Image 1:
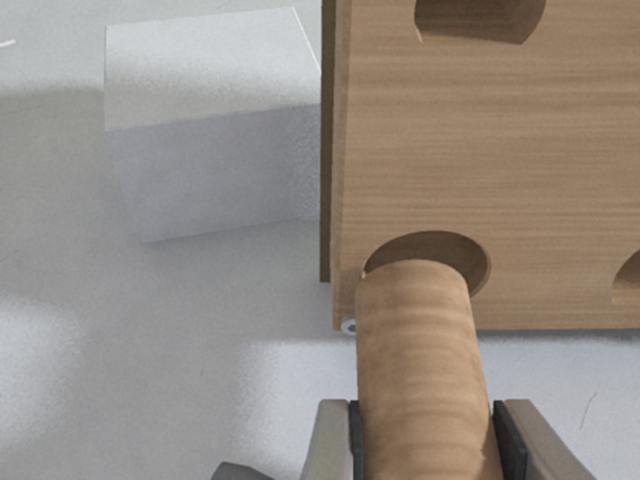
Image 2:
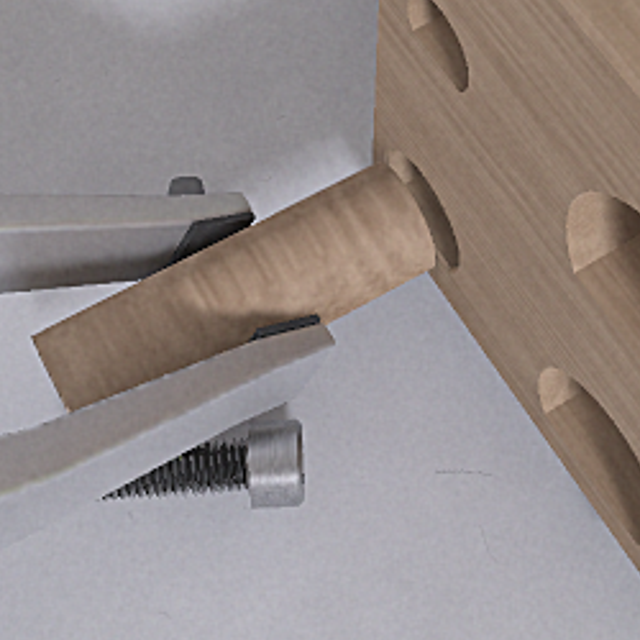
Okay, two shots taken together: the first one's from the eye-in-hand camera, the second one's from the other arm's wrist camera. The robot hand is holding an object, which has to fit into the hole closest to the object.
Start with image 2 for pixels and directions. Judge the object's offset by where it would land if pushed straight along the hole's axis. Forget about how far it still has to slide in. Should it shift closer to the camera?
Yes
